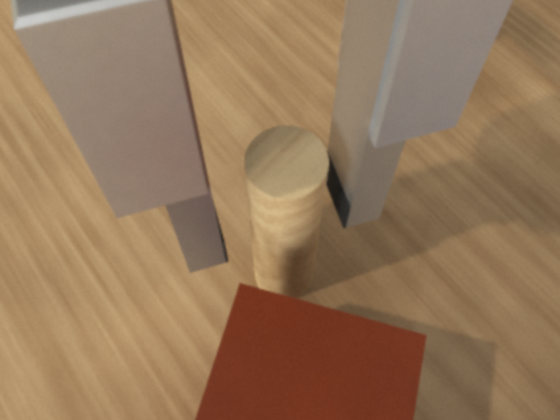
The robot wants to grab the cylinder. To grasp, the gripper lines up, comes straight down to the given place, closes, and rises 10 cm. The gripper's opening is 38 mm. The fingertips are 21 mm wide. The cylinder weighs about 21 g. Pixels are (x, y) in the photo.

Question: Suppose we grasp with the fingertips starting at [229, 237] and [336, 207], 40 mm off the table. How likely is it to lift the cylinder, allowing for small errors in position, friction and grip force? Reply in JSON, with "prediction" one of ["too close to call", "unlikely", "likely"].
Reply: {"prediction": "likely"}
